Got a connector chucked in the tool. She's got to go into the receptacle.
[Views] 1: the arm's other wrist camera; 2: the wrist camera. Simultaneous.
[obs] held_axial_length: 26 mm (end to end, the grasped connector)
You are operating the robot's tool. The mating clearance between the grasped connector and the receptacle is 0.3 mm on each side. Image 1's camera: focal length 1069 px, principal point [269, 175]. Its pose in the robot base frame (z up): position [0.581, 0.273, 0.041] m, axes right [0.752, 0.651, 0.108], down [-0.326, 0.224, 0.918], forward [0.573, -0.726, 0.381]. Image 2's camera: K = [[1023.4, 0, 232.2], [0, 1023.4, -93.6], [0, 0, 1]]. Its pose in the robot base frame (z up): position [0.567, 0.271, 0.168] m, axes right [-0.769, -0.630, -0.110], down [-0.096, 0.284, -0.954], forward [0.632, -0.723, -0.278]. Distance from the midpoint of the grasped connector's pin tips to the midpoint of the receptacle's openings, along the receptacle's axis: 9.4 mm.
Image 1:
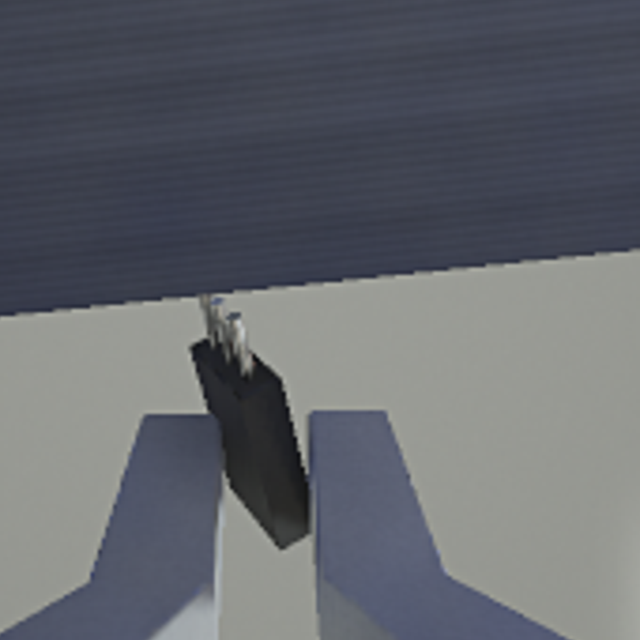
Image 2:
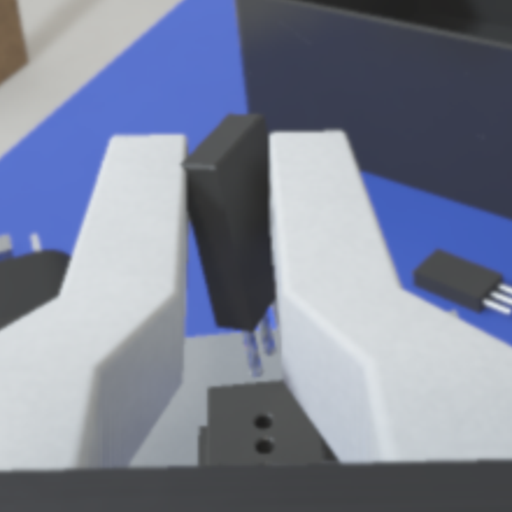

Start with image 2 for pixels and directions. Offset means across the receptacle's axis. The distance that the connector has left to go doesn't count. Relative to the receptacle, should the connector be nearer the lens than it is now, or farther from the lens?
Nearer
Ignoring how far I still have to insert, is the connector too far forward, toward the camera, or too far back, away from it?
It's too far back.
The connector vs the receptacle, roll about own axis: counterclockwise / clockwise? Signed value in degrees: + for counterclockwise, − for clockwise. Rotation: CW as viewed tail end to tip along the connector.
-27
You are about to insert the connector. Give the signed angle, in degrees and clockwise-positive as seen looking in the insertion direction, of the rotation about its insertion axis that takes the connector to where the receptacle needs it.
-27°
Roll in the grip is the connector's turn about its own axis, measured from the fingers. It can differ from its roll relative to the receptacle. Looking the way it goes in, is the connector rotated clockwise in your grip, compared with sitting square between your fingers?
Yes
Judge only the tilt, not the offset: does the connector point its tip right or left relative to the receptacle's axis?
right
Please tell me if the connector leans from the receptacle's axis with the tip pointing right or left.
right
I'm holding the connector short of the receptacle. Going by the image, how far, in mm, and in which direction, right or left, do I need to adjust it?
2 mm, left
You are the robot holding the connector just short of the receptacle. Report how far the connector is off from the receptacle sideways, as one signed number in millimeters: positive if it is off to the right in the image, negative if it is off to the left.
+2 mm
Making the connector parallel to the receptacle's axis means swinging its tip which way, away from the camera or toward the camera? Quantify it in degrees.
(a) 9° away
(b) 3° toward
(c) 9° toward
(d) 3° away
d
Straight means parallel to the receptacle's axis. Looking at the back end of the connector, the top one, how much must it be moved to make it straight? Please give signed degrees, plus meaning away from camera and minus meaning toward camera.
-3°
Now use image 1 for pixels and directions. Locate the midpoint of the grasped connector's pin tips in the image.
[217, 301]
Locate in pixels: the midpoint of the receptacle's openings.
[222, 223]
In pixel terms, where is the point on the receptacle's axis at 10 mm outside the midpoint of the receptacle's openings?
[236, 322]
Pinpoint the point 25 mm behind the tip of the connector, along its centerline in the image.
[271, 503]
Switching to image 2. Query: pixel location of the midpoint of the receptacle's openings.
[264, 445]
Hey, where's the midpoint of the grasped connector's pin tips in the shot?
[270, 351]
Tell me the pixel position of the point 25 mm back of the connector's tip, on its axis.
[223, 146]
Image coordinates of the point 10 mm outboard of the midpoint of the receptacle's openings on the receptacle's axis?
[255, 369]
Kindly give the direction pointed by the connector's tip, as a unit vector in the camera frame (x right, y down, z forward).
[0.21, 0.95, 0.22]
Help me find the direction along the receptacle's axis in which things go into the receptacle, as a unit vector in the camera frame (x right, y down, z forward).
[0.11, 0.95, 0.28]
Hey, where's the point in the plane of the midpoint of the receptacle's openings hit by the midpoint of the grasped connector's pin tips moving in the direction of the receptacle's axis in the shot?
[278, 421]
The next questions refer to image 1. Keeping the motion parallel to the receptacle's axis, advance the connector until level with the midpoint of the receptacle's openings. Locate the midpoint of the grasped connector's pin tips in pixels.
[204, 209]
